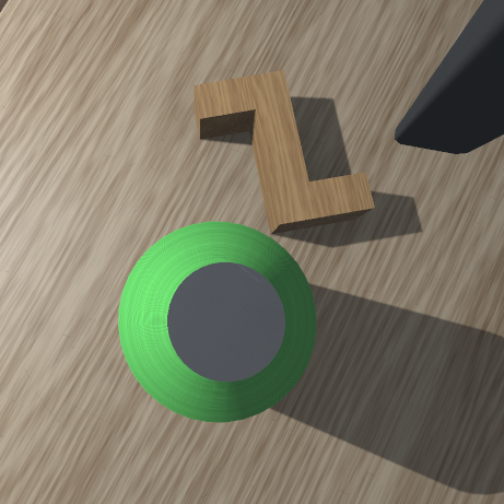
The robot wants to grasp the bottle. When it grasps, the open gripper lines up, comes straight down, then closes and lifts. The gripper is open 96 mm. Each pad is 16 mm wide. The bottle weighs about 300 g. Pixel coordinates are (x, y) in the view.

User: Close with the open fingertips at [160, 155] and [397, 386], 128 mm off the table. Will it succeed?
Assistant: No
